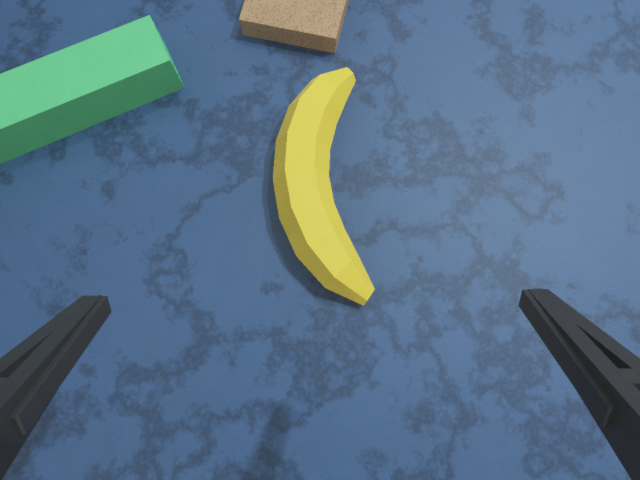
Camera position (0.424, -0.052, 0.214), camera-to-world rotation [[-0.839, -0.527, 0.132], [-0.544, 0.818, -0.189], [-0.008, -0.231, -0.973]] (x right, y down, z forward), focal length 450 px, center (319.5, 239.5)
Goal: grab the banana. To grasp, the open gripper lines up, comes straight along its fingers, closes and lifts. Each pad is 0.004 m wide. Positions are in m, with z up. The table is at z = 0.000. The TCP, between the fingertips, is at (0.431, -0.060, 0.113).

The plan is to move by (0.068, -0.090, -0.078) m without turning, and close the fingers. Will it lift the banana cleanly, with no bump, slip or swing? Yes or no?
No

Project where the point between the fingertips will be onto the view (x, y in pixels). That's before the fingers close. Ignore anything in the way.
(301, 66)

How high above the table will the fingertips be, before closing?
0.035 m

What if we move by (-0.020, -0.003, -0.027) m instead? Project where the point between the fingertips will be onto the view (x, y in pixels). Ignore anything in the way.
(381, 340)

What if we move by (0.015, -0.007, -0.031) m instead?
(286, 263)

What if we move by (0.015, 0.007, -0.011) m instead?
(251, 295)

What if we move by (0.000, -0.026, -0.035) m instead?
(362, 241)
